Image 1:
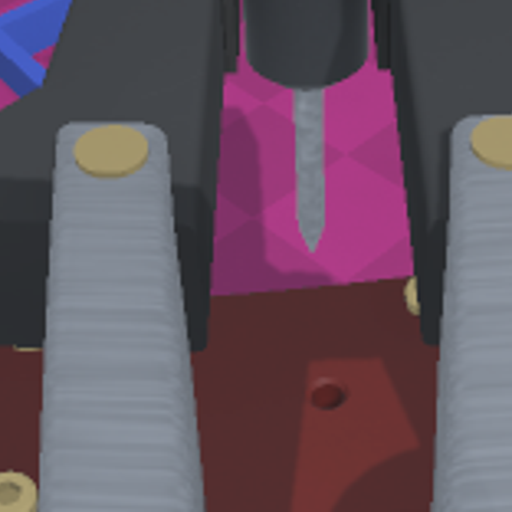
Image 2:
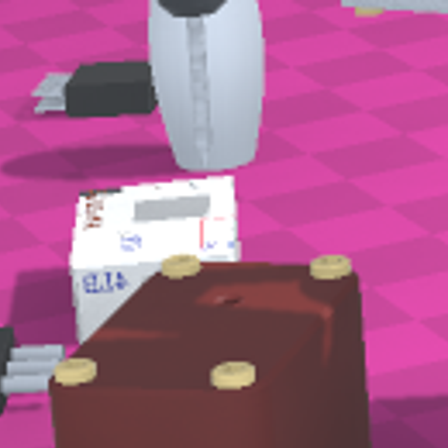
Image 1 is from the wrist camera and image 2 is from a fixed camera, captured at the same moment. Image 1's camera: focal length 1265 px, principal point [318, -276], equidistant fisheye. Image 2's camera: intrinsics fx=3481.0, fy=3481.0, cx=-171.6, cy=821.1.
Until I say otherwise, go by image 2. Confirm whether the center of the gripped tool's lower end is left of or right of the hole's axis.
left

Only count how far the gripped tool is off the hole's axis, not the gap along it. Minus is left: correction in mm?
1.8 mm

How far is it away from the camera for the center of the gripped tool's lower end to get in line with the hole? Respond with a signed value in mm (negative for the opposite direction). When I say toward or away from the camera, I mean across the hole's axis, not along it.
-0.7

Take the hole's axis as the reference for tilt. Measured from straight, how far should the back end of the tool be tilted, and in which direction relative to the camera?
3°, toward the camera

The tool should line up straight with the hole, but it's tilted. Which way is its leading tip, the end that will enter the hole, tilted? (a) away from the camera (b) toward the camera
b

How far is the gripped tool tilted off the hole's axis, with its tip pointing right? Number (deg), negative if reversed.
-1
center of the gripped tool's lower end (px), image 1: [312, 251]
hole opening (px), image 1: [327, 393]
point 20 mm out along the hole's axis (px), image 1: [315, 284]
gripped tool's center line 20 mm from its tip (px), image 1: [308, 112]
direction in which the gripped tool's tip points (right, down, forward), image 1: [0.01, 0.93, 0.37]
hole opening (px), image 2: [227, 300]
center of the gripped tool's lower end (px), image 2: [205, 166]
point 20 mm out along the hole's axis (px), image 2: [218, 186]
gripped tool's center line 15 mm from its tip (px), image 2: [199, 77]
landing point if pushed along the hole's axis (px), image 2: [217, 299]
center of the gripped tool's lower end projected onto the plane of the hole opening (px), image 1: [326, 381]
